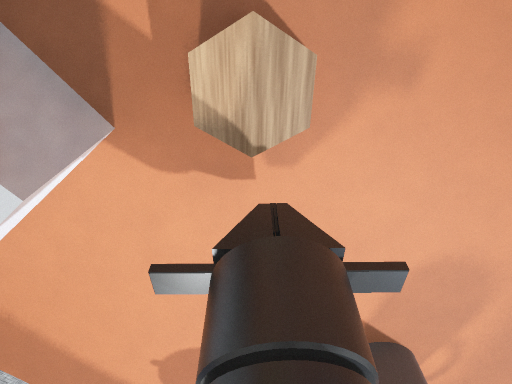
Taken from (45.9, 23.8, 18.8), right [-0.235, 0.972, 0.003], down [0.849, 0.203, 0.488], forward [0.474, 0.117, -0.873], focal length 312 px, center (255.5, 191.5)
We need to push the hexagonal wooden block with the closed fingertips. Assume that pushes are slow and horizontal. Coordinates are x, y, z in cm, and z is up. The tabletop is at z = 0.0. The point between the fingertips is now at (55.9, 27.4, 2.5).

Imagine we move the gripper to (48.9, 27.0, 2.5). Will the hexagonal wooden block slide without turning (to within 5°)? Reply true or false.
false

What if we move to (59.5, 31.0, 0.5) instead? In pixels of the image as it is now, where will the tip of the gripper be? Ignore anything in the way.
(306, 246)

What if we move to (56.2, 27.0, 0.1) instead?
(265, 195)
